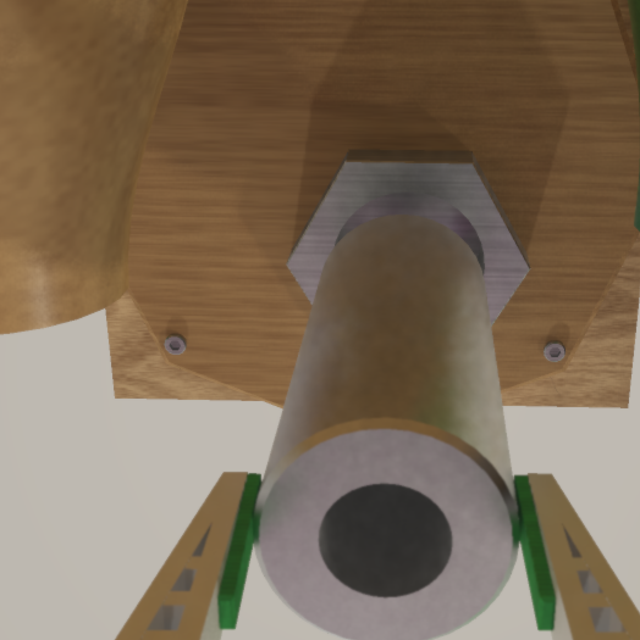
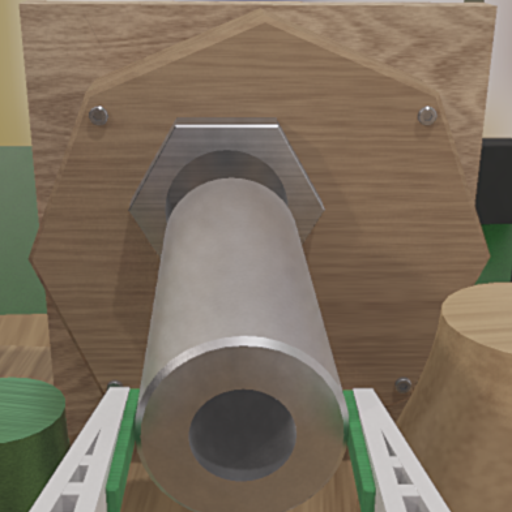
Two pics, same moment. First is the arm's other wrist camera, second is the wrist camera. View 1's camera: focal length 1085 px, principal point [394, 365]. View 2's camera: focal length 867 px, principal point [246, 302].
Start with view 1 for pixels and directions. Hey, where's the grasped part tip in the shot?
[402, 295]

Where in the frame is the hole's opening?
[408, 266]

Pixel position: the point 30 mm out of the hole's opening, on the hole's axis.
[405, 307]

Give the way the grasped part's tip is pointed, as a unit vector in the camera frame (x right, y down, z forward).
[0.03, -0.40, 0.92]

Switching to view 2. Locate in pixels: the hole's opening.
[226, 210]

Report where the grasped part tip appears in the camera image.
[231, 242]

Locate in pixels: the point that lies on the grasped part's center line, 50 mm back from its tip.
[235, 311]

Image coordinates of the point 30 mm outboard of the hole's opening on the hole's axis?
[228, 241]

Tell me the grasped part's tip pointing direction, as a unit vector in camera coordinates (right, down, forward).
[-0.04, -0.40, 0.92]

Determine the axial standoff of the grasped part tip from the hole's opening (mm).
26.6 mm

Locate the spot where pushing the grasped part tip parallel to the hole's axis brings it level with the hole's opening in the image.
[229, 215]

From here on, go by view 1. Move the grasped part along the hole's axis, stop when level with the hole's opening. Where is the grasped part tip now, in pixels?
[404, 260]

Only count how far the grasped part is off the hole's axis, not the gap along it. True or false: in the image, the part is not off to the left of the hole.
False

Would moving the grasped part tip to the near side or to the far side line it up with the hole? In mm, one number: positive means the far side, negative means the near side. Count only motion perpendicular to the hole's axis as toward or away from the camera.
1.6

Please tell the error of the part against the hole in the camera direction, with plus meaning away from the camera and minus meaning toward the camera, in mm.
-1.6 mm

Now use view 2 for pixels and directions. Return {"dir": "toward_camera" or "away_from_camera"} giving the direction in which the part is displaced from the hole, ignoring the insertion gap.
{"dir": "away_from_camera"}
